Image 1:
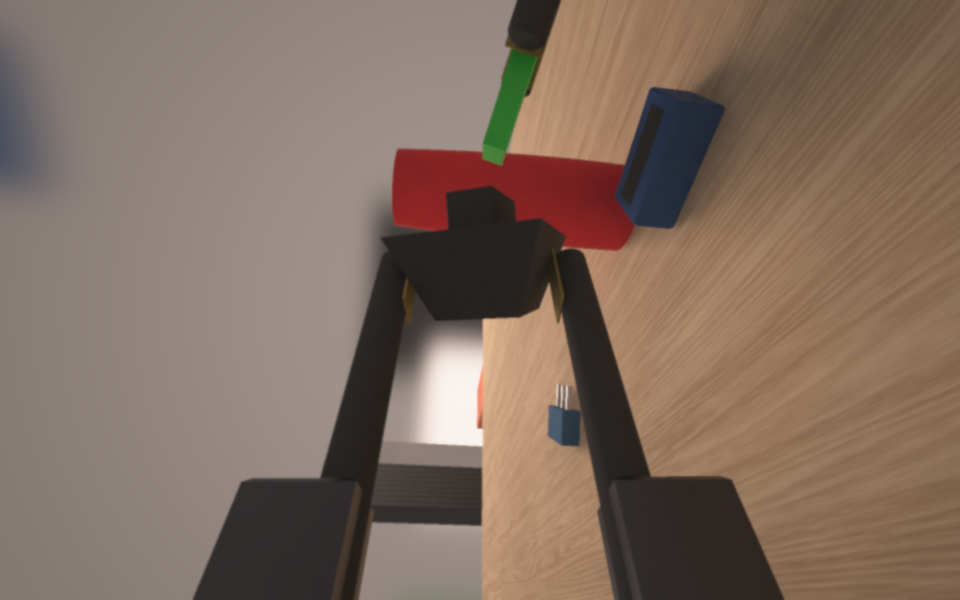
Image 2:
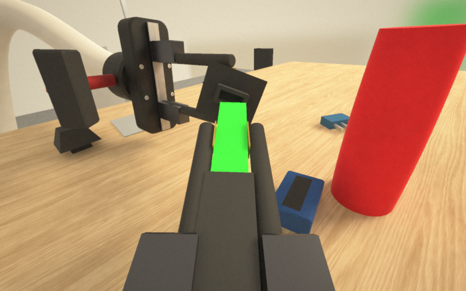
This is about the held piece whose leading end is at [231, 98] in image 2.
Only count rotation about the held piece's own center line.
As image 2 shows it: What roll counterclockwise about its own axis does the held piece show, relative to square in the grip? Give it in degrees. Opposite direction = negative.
-18
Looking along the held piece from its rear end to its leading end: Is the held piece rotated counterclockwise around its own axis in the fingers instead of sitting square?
yes
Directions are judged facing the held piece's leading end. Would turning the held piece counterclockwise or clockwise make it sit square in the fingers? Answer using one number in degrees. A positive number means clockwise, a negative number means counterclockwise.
-18
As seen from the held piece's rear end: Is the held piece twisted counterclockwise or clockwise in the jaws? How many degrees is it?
counterclockwise, 18°
